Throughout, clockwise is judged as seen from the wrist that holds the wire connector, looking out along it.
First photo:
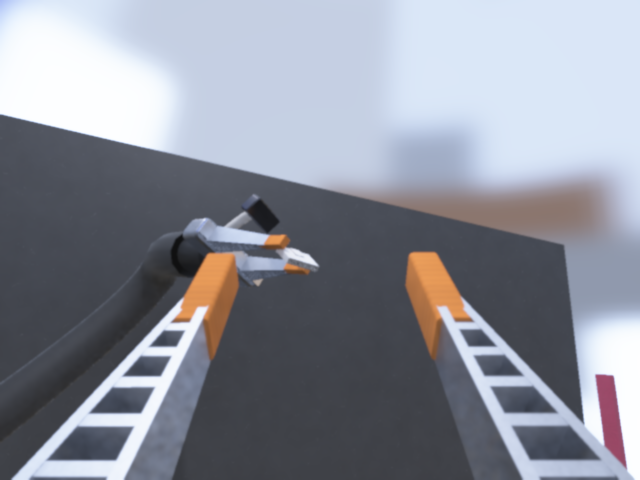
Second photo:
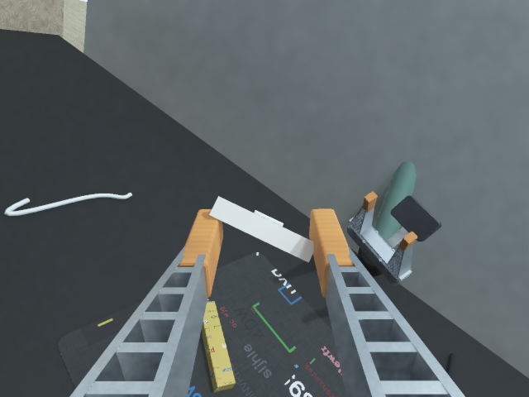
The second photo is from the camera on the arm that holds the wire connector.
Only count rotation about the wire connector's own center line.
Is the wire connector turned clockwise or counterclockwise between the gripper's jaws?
clockwise
